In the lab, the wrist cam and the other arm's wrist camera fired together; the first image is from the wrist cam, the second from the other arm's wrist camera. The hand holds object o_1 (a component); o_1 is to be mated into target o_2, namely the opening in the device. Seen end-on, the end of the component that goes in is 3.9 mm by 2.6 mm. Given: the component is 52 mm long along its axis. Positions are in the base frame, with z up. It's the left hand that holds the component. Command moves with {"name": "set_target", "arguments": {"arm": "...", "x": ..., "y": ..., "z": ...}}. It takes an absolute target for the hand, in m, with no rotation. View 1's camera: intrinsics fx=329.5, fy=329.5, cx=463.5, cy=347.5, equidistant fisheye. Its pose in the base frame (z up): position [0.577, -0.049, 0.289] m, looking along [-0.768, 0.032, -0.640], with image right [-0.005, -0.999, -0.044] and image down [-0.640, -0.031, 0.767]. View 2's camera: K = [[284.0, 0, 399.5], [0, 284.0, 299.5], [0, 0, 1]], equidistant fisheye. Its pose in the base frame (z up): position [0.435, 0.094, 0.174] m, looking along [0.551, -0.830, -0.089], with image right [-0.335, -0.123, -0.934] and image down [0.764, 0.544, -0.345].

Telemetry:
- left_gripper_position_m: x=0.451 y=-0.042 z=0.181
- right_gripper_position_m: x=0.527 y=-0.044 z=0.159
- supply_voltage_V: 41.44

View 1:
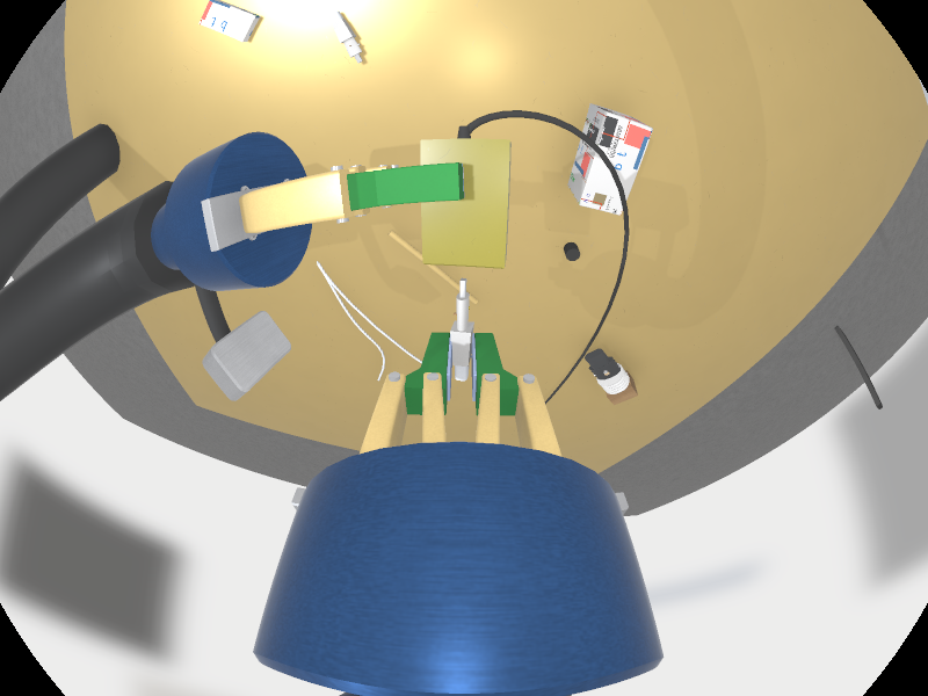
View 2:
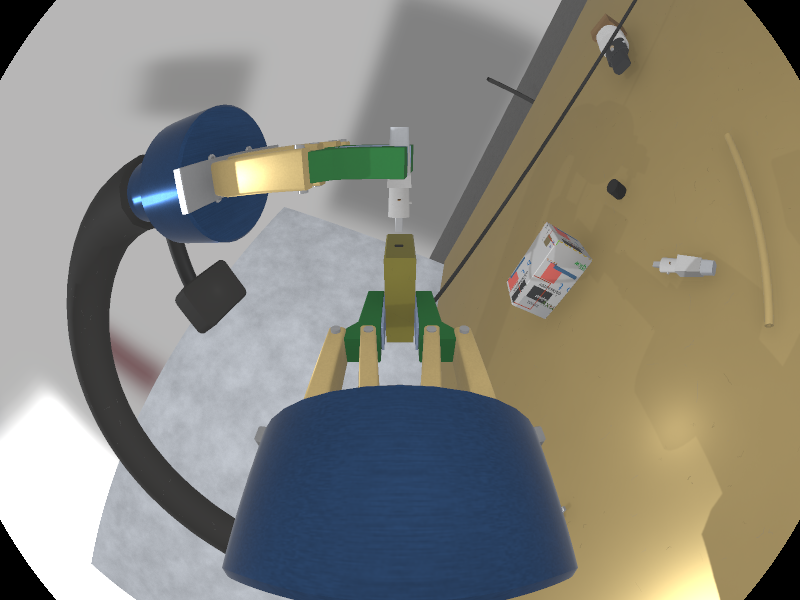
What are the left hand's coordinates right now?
x=0.451 y=-0.042 z=0.181

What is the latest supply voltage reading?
41.44 V
